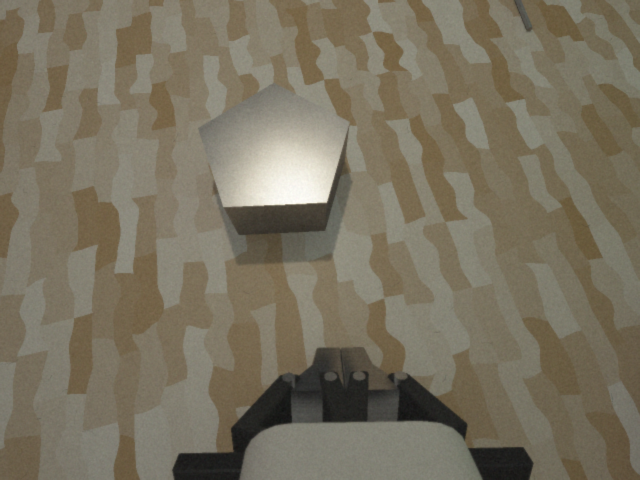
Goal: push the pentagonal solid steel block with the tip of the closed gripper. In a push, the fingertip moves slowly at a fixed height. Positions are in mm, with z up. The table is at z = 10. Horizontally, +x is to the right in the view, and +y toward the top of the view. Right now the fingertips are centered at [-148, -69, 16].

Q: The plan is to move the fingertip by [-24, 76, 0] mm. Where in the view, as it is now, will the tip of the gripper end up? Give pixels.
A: [289, 204]

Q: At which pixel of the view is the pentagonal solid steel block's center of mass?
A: [278, 165]

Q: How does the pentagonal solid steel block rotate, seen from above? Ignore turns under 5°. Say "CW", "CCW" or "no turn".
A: no turn

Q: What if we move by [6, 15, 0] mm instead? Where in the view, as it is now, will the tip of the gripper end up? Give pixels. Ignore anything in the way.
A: [353, 328]
